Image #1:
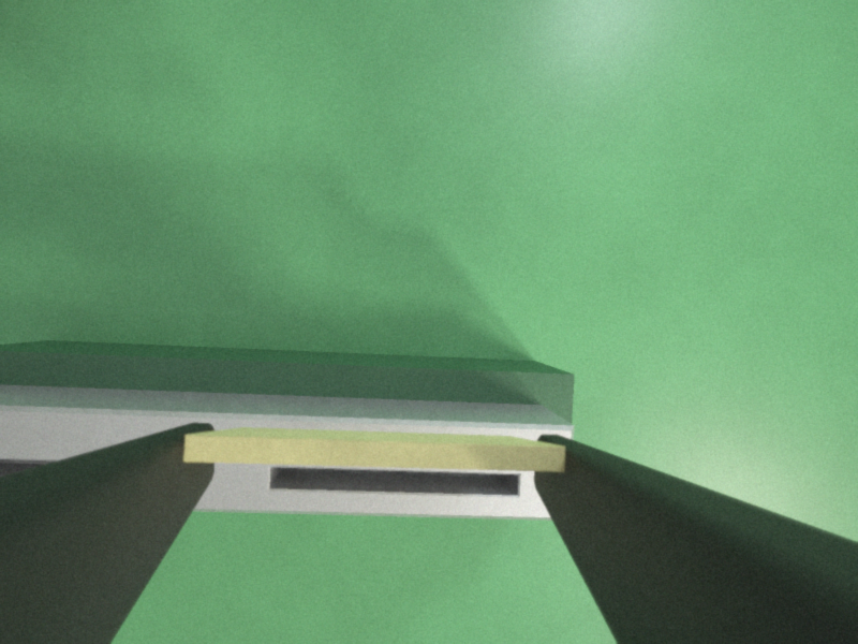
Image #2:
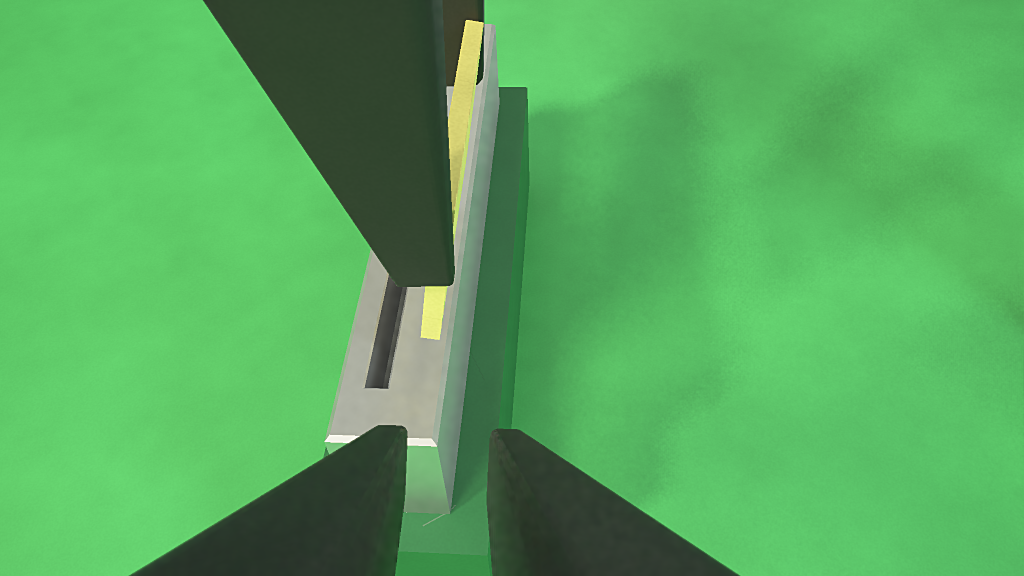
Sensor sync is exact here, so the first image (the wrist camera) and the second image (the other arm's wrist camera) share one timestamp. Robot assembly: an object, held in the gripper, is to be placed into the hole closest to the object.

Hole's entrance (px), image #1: (395, 482)
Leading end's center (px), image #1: (378, 440)
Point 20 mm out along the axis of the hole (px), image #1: (397, 505)
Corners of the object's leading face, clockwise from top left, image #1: (242, 427), (509, 435), (509, 453), (241, 445)
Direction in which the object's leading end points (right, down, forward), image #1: [-0.08, 0.13, 0.99]
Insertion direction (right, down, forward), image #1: [-0.06, -0.04, 1.00]
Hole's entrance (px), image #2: (396, 283)
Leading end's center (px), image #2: (446, 237)
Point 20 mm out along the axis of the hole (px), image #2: (386, 233)
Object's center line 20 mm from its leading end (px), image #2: (452, 185)
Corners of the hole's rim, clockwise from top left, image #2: (404, 198), (423, 198), (387, 387), (364, 386)
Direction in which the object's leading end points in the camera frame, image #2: [-0.14, 0.63, 0.76]
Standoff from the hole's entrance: 13 mm
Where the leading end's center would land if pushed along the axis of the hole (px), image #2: (450, 270)
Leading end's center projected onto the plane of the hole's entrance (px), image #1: (378, 430)
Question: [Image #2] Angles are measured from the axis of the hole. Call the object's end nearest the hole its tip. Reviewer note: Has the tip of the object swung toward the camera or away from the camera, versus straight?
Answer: The tip has swung 3.3° away from the camera.
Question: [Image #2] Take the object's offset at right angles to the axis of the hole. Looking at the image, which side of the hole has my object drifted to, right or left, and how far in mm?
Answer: Right, 16 mm
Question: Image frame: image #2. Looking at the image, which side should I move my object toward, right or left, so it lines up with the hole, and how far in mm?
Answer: Left, 16 mm
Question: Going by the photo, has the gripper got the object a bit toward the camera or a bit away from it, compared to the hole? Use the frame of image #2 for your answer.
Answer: A bit away from the camera, 2 mm.
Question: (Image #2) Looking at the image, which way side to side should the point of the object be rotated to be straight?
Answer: Right
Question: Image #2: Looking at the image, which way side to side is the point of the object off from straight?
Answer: Left
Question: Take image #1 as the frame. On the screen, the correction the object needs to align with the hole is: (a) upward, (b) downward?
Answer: (b) downward
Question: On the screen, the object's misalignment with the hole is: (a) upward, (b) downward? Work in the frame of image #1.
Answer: (a) upward
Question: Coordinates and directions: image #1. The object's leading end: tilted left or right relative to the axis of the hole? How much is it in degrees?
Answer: 1.3 degrees left
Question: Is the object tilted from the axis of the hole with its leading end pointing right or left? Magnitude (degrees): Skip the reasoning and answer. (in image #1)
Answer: 1.3 degrees left
